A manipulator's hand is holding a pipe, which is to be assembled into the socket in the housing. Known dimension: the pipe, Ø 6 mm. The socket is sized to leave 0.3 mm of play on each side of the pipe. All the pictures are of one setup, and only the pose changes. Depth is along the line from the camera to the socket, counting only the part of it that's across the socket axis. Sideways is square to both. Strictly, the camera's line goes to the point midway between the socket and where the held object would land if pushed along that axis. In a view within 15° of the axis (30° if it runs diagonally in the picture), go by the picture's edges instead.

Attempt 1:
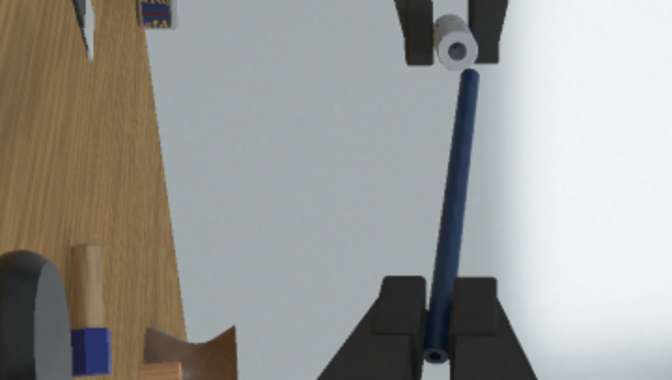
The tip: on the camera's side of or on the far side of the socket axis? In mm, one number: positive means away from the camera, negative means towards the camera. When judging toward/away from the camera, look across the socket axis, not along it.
-1.1

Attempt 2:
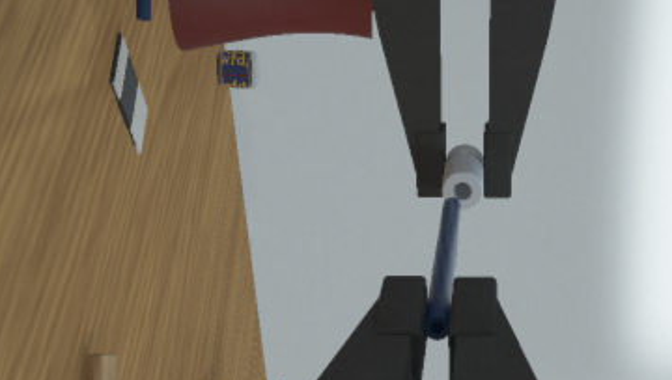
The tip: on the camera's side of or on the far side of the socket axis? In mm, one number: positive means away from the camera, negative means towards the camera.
2.6

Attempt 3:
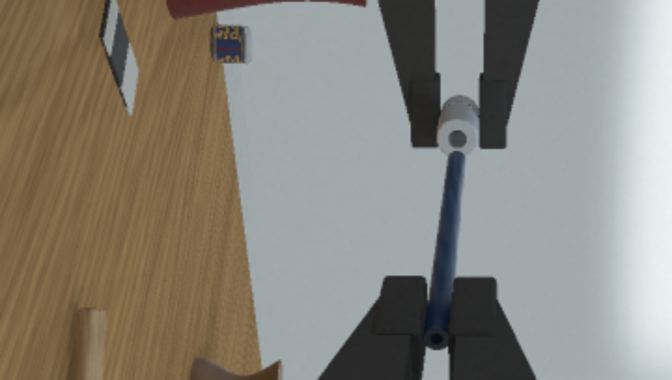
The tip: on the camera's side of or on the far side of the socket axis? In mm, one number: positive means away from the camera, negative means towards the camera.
3.4

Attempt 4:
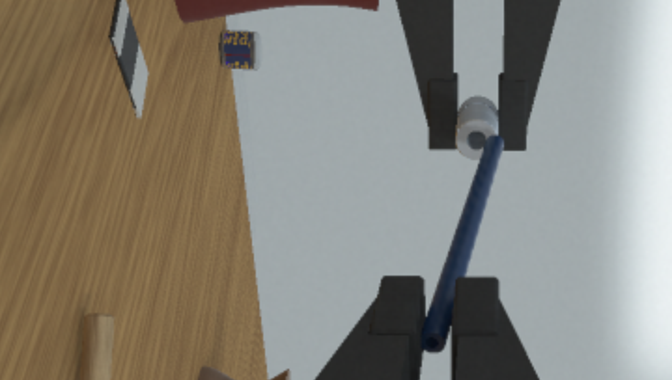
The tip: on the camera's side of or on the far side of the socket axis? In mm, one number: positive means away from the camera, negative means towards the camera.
-0.2

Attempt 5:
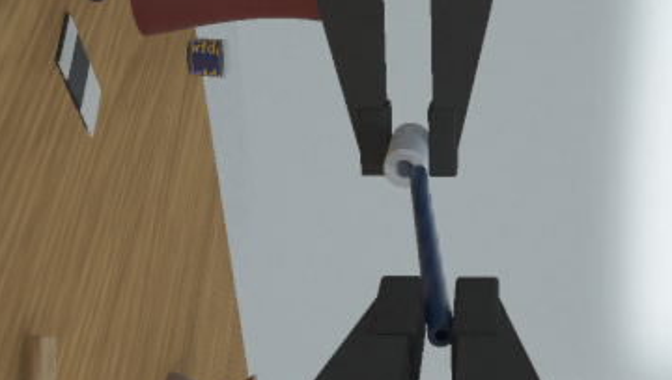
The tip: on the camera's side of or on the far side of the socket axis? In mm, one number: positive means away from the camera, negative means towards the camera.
-1.8

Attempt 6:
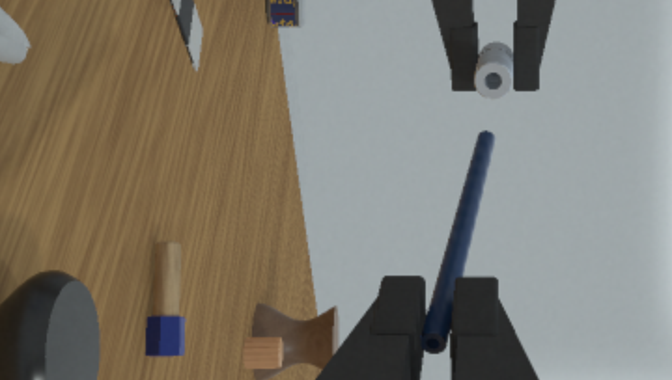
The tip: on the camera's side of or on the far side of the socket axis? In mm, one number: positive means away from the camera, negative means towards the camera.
4.7

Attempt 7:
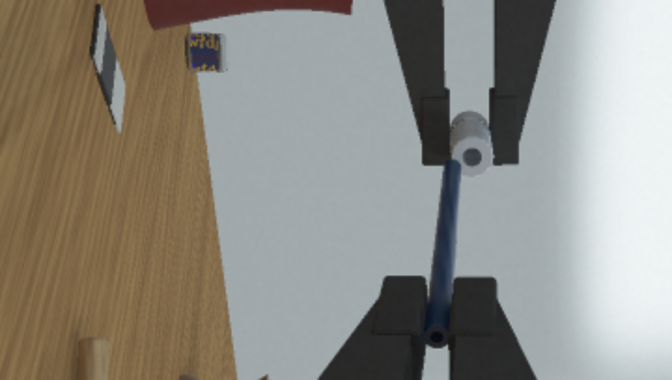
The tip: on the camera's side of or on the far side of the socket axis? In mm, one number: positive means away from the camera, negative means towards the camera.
2.2

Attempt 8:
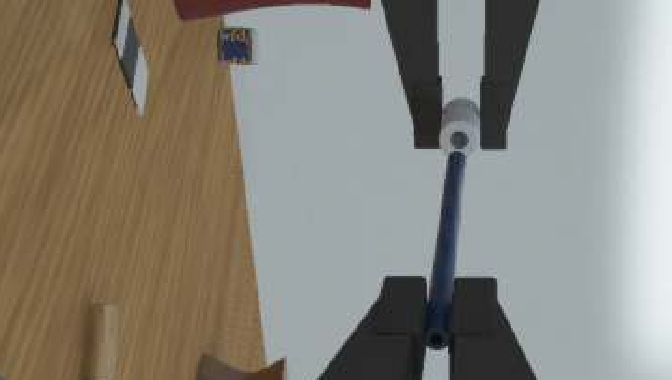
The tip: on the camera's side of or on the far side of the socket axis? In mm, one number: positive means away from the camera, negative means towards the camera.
0.0
